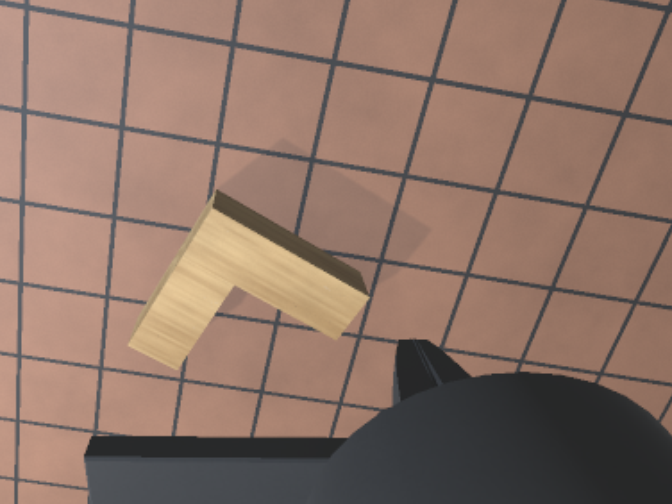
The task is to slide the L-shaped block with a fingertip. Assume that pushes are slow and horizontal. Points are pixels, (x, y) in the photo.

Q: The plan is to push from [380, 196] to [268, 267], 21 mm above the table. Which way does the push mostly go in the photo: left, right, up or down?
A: left

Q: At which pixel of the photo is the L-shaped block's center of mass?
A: [238, 279]

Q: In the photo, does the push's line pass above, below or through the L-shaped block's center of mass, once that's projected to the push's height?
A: Through it

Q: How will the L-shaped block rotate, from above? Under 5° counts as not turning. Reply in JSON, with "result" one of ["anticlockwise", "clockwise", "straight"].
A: {"result": "straight"}
